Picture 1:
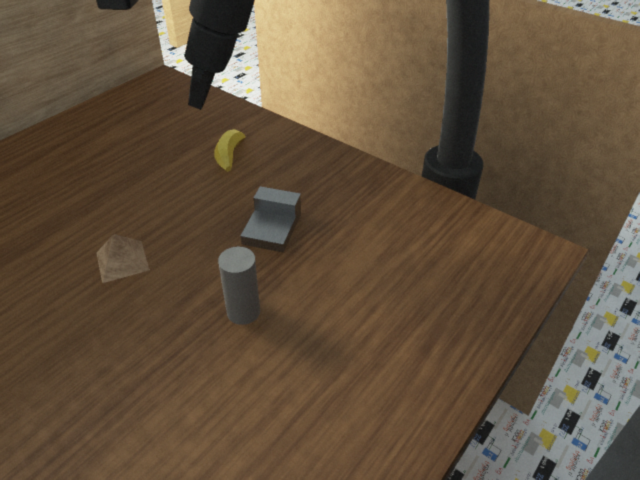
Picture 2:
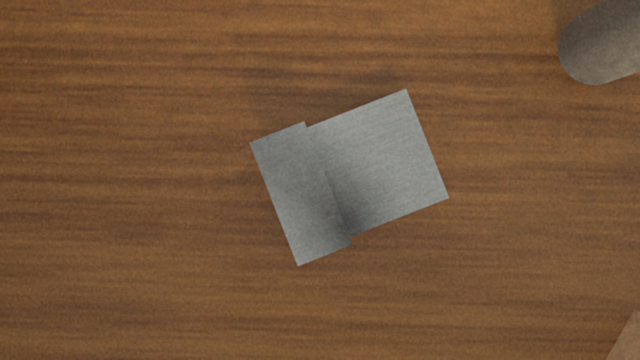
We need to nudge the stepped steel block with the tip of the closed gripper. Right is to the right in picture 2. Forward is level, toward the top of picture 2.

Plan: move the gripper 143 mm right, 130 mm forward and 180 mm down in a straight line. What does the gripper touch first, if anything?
The cylinder
